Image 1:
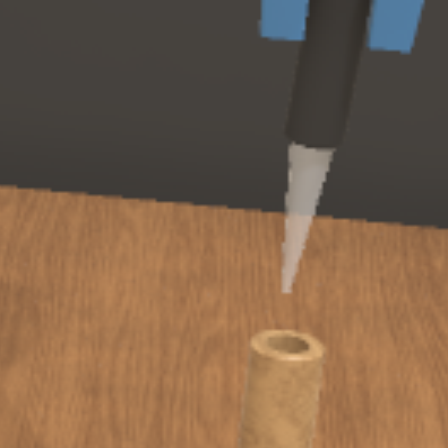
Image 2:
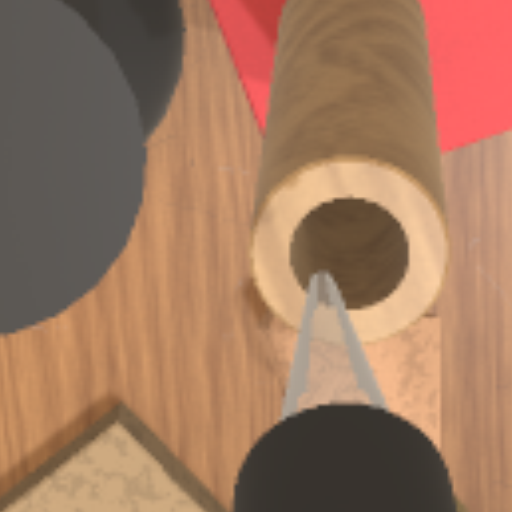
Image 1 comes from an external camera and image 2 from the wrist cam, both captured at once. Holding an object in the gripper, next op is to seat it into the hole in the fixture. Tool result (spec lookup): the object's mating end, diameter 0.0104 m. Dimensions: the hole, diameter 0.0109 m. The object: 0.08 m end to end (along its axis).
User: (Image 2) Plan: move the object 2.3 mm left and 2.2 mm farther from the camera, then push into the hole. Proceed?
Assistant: Not yet. That move goes the wrong way. Swing the object's back end 3° left, pivoting on its tip. Move the object 2.3 mm right and 2.2 mm farther from the camera. Then push it straight in.
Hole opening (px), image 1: (287, 344)
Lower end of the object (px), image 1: (285, 291)
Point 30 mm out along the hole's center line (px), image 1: (302, 231)
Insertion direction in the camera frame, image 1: [-0.06, 0.91, 0.40]
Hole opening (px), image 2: (349, 254)
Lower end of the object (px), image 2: (321, 283)
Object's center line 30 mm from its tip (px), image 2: (336, 434)
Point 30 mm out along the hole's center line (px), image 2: (347, 389)
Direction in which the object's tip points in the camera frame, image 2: [-0.03, -0.39, 0.92]
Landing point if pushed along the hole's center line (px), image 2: (324, 231)
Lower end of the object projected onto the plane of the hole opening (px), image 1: (278, 339)
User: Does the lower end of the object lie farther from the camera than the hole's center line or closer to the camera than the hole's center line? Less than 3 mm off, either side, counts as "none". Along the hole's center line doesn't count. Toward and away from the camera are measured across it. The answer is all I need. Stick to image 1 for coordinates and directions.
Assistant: none
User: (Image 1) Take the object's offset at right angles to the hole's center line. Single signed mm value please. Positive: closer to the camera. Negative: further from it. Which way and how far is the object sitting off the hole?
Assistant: -2.2
